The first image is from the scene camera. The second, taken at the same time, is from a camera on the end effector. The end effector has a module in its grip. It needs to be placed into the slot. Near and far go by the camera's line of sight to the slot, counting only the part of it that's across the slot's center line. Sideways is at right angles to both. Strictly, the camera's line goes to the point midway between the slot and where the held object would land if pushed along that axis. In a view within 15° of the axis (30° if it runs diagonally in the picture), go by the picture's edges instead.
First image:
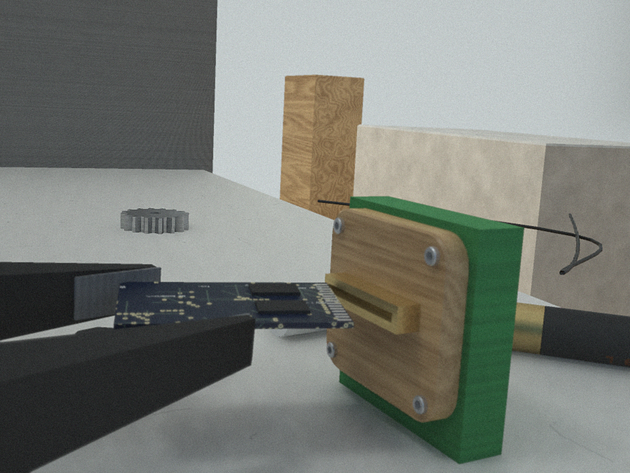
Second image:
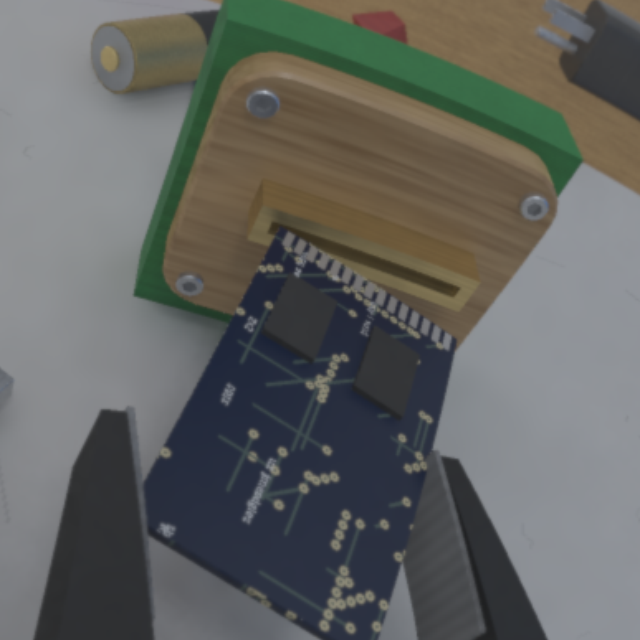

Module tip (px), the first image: (339, 303)
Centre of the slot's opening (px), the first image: (357, 301)
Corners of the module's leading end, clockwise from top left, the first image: (327, 282), (354, 322), (354, 328), (326, 287)
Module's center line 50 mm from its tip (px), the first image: (147, 304)
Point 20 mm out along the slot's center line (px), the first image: (291, 307)
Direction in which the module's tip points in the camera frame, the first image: [0.98, 0.02, 0.21]
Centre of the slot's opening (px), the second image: (367, 259)
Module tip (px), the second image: (369, 284)
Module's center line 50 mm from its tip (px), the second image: (272, 540)
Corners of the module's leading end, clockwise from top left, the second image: (280, 225), (457, 338), (451, 344), (276, 232)
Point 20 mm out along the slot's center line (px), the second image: (376, 355)
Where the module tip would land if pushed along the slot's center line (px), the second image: (366, 260)
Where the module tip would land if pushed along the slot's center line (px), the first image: (357, 301)

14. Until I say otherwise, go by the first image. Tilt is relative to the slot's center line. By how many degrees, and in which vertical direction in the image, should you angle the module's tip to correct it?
5° up

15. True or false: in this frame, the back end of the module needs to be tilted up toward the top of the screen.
False

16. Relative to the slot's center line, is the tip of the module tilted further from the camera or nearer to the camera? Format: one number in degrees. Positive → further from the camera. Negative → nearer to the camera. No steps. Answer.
-16

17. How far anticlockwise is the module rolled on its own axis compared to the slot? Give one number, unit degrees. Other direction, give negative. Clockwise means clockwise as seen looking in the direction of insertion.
-4

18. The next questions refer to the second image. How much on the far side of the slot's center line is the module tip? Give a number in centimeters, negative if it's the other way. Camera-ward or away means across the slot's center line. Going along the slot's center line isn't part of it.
0.00
